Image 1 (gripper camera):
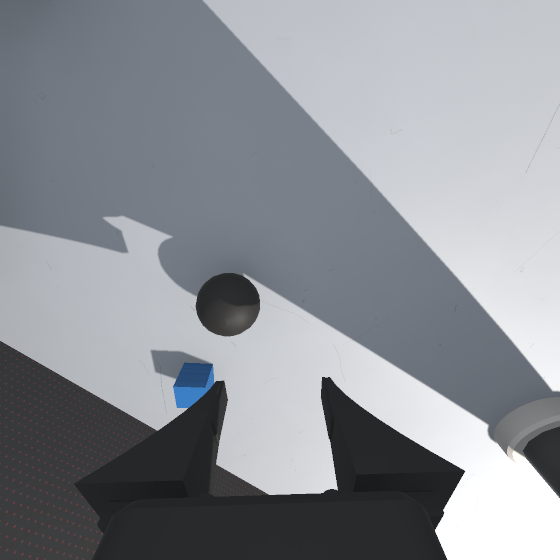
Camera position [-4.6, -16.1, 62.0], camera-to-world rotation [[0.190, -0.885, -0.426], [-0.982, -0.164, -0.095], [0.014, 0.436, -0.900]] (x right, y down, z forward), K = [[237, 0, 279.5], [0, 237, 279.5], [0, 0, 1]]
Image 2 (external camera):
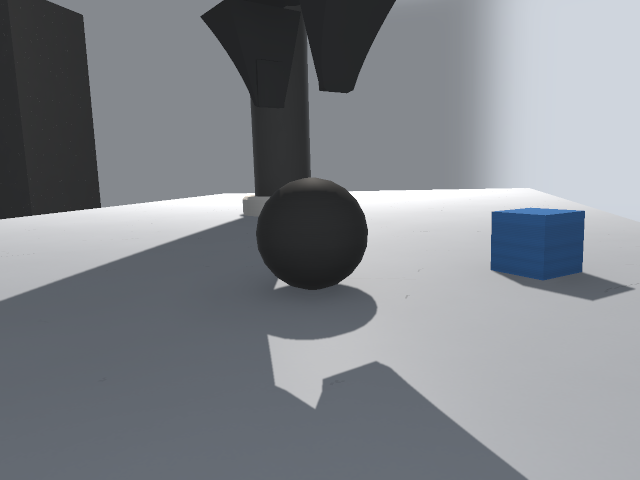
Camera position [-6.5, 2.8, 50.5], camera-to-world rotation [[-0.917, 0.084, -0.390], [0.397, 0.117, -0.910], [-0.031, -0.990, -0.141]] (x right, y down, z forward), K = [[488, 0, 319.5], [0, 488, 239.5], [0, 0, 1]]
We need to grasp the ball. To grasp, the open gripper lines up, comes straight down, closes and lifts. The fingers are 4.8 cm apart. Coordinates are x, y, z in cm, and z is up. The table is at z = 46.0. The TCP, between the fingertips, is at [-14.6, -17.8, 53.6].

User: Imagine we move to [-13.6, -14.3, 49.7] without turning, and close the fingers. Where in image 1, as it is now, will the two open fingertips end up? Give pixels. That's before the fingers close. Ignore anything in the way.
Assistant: [183, 318] and [260, 316]

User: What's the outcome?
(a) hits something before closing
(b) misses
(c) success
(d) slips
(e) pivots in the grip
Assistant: d

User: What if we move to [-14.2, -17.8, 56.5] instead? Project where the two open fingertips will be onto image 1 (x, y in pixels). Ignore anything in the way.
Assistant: [213, 447] and [336, 443]

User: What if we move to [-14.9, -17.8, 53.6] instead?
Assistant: [225, 394] and [319, 391]

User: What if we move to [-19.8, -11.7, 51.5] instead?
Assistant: [130, 404] and [204, 402]

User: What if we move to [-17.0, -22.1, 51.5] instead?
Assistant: [294, 395] and [368, 393]

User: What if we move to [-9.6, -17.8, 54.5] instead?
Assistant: [233, 320] and [358, 316]

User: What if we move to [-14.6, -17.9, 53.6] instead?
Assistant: [226, 390] and [321, 386]

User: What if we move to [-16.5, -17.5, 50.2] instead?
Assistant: [228, 365] and [300, 363]

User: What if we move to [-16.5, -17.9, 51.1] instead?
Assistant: [231, 376] and [307, 373]
